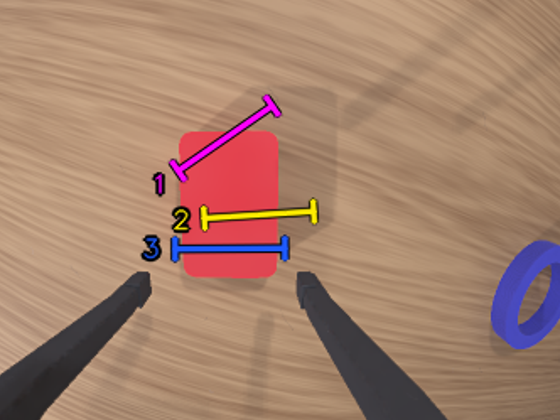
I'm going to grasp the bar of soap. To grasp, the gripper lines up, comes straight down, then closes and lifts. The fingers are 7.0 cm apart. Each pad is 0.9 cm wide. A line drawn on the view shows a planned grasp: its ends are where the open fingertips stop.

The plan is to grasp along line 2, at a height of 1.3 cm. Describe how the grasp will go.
A finger hits the bar of soap on the way in.
